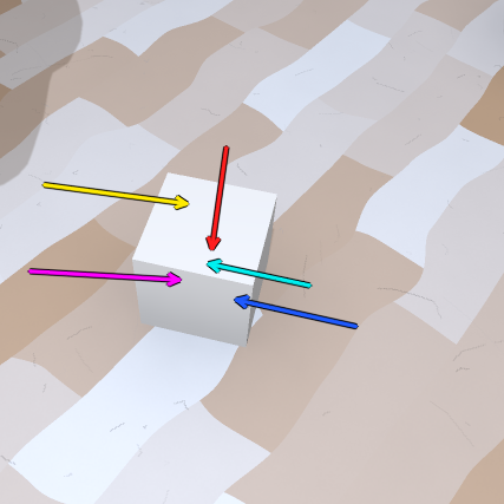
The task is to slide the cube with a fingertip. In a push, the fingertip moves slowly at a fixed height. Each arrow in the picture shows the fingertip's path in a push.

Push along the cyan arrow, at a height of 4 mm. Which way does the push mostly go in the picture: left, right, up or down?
left

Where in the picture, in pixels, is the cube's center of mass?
(207, 260)

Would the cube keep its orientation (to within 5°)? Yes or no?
No
